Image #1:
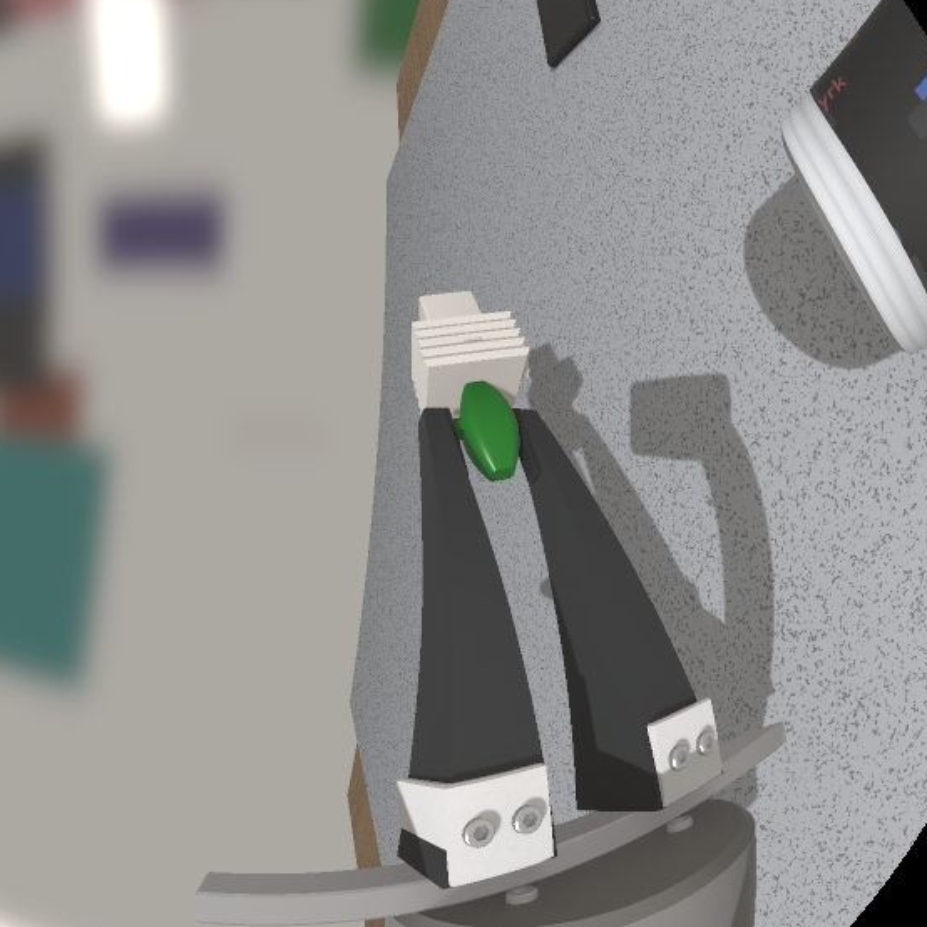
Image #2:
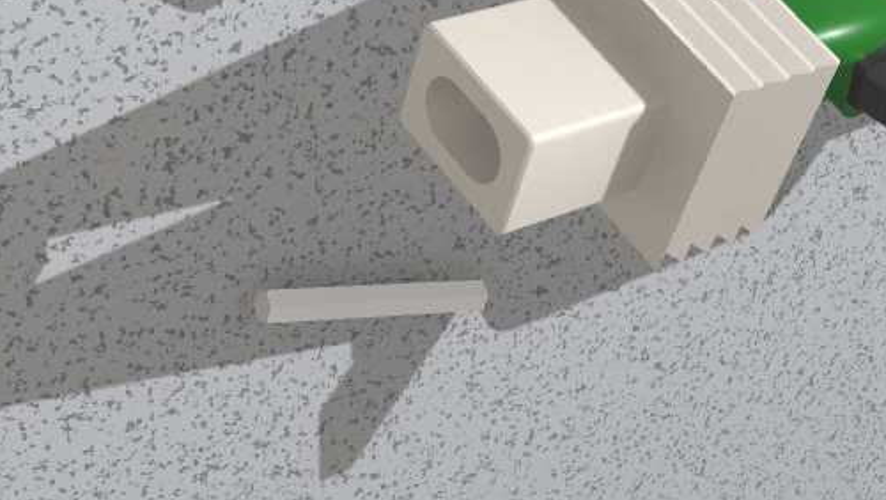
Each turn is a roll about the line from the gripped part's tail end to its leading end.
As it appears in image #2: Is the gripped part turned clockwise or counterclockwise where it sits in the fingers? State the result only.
clockwise

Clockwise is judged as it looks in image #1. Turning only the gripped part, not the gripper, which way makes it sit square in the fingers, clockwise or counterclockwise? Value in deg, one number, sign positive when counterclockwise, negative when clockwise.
-13

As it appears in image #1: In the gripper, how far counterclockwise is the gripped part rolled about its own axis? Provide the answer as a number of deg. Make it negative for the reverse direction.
13

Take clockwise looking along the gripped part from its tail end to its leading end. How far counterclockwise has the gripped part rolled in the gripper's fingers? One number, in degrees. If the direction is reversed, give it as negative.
13
